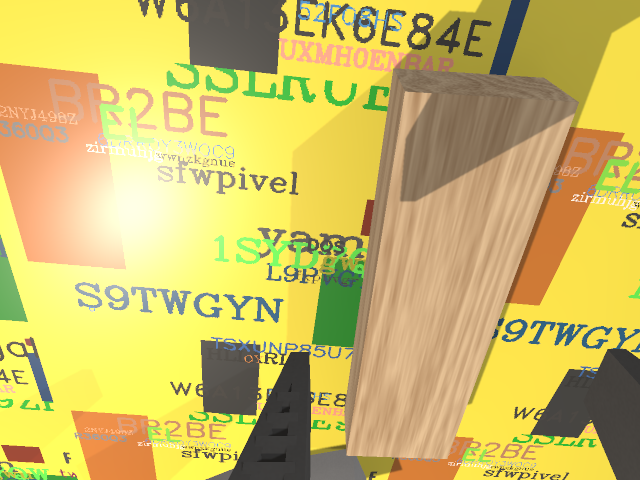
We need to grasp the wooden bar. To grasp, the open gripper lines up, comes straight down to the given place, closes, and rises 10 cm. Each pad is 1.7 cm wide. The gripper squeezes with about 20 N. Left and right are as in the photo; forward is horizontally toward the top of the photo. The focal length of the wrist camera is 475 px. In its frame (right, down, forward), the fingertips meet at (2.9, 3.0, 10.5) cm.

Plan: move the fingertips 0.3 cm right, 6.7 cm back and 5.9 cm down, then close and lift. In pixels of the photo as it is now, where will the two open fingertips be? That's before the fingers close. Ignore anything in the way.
(322, 372) and (478, 370)

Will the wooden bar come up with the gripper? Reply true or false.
true

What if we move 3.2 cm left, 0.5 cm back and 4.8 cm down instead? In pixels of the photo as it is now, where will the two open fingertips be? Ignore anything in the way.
(209, 265) and (412, 263)
